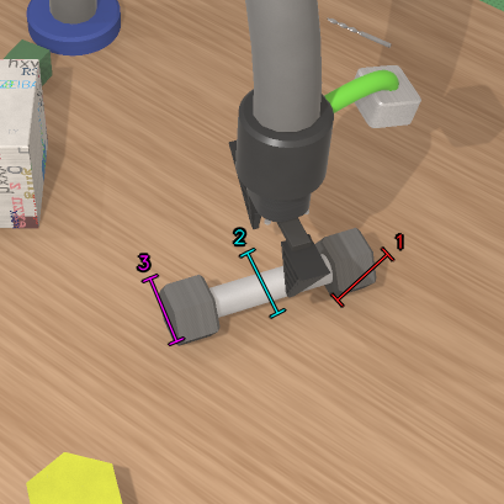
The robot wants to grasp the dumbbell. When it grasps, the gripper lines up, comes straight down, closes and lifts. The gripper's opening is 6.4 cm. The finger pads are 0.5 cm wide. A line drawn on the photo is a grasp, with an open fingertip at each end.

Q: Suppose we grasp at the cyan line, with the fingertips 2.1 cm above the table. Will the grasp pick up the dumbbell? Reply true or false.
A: true
